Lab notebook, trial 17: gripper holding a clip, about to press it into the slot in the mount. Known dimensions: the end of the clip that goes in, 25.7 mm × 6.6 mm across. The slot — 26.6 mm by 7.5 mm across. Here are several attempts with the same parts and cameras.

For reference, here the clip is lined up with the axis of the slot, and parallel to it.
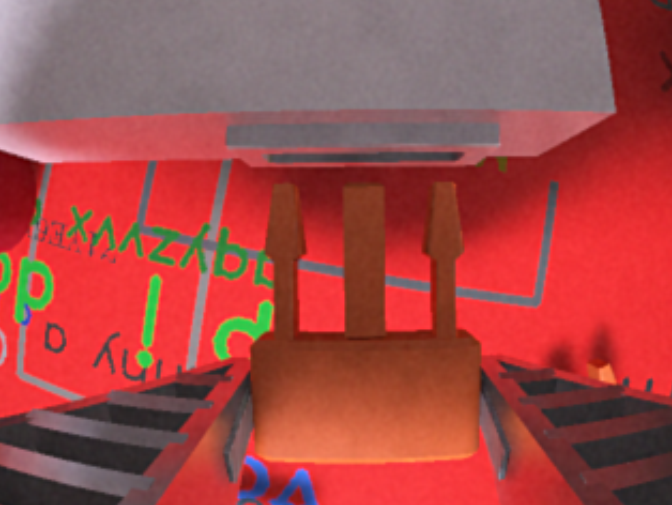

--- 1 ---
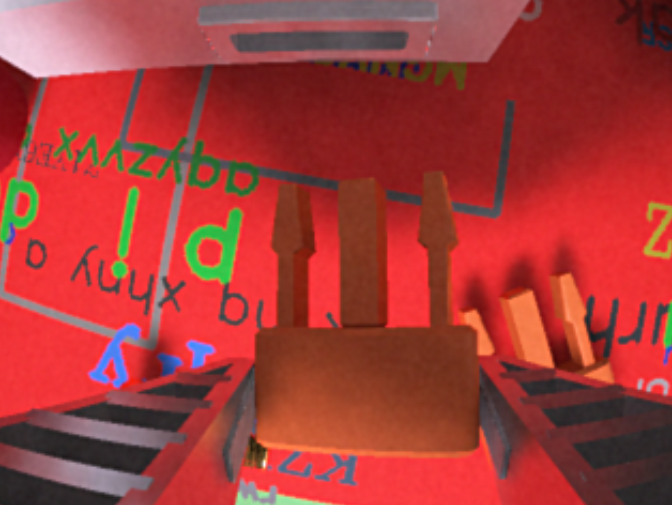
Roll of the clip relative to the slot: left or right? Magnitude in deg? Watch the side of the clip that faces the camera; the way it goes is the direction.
left, 15°

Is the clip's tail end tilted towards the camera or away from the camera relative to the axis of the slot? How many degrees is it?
towards, 8°

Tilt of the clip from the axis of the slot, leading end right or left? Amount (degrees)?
0°

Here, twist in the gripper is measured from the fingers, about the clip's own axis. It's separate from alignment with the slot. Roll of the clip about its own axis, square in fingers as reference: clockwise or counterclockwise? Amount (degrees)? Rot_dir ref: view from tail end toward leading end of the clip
counterclockwise, 14°

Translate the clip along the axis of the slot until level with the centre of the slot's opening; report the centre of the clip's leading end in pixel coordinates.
(361, 41)

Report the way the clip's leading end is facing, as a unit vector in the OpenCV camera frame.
[-0.02, -0.96, 0.29]

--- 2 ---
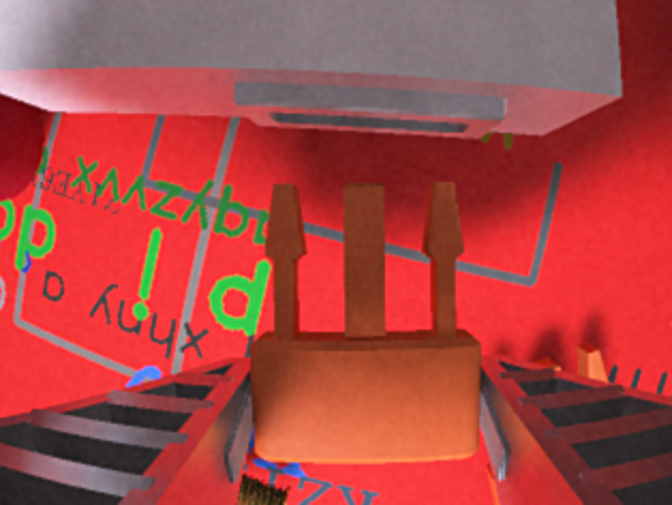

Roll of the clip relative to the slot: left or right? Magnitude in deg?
0°

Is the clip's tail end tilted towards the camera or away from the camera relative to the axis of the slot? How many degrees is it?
towards, 3°

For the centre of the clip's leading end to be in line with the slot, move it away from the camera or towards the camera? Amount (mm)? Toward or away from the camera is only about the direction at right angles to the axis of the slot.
away, 0.1 mm

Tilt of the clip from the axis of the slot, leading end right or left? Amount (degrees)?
left, 4°

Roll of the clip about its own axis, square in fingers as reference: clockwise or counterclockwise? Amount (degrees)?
0°

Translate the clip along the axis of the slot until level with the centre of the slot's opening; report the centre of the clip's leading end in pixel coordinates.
(367, 122)

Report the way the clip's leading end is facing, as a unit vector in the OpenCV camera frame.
[-0.01, -0.99, 0.14]

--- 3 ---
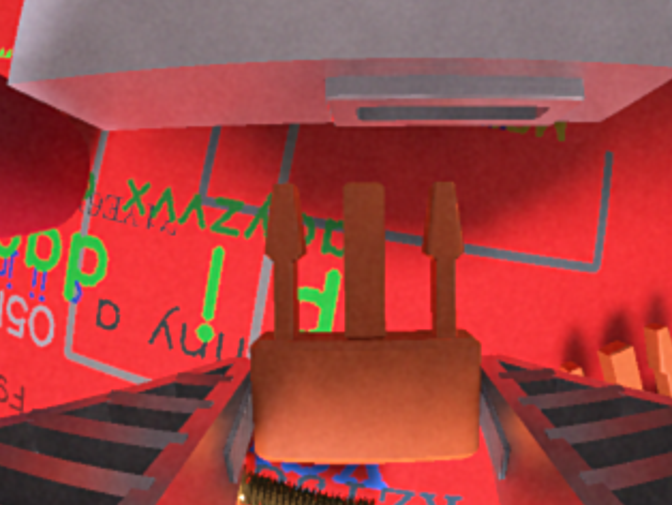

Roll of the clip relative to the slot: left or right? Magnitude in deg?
right, 2°

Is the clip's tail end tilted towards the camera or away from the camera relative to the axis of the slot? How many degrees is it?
0°

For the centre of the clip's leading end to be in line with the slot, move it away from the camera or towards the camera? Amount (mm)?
away, 1.5 mm

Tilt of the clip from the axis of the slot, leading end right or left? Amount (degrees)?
0°

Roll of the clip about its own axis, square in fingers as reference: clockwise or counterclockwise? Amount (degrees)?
0°

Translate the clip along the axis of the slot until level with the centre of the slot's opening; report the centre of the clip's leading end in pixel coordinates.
(362, 112)

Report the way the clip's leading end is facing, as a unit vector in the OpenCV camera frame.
[-0.01, -0.99, 0.14]

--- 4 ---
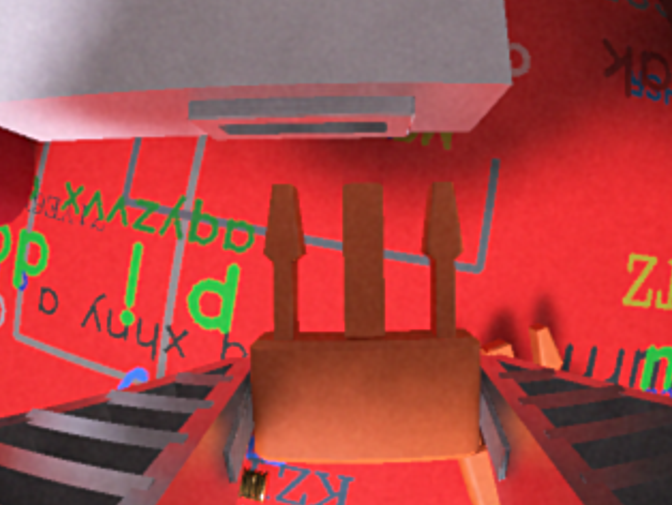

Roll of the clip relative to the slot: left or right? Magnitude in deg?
0°

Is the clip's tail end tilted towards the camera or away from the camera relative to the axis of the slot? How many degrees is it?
0°

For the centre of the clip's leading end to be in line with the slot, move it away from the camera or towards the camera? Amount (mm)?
away, 11.7 mm

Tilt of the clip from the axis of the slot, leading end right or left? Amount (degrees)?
0°

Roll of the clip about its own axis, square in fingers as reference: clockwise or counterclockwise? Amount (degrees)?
0°

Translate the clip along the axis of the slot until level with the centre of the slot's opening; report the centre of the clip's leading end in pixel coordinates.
(361, 108)

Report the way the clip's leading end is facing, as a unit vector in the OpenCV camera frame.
[-0.02, -0.99, 0.14]

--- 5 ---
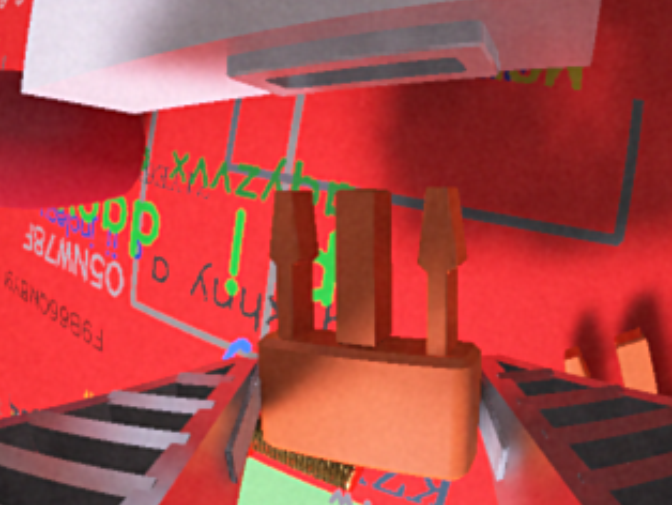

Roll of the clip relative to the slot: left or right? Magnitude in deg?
0°

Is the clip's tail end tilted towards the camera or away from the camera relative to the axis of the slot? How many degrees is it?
0°

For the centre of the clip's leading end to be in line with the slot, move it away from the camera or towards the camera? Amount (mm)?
towards, 0.1 mm

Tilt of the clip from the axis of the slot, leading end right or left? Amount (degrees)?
0°

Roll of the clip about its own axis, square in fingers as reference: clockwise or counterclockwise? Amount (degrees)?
counterclockwise, 23°

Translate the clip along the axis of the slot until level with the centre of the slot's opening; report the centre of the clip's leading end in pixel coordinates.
(362, 74)

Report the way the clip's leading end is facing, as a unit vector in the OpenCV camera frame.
[-0.01, -1.00, 0.06]

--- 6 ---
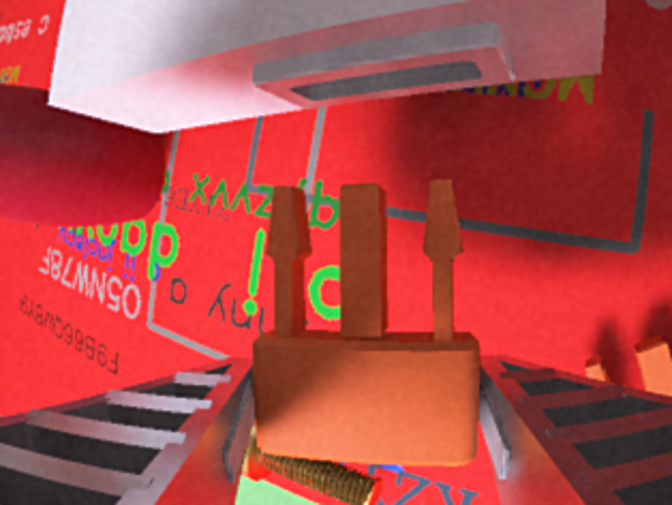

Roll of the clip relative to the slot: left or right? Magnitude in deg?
right, 14°

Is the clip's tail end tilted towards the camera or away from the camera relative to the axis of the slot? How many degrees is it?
0°

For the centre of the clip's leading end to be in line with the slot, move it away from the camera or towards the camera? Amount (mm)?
towards, 0.8 mm

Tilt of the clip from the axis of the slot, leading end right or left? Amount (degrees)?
0°

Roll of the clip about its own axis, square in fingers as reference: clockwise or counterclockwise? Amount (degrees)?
counterclockwise, 11°

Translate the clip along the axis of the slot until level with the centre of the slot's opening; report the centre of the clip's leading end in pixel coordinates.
(362, 84)

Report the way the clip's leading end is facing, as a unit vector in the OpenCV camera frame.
[-0.01, -0.99, 0.14]

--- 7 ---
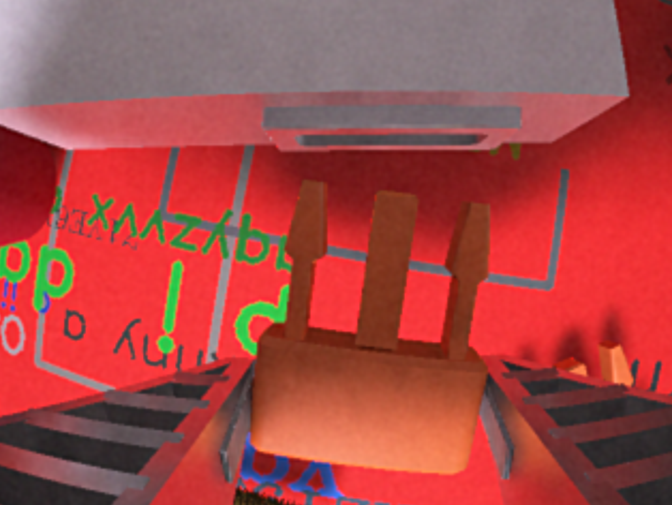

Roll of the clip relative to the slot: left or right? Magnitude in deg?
0°

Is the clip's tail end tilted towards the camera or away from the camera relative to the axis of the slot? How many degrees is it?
away, 6°

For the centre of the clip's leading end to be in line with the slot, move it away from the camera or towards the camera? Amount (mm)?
away, 5.7 mm

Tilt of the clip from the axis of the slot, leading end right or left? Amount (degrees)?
right, 9°

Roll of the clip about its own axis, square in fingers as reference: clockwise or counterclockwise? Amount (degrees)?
0°

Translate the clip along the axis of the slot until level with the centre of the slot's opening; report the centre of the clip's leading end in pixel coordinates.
(395, 130)

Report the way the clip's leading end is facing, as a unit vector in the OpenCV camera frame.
[0.14, -0.99, 0.03]
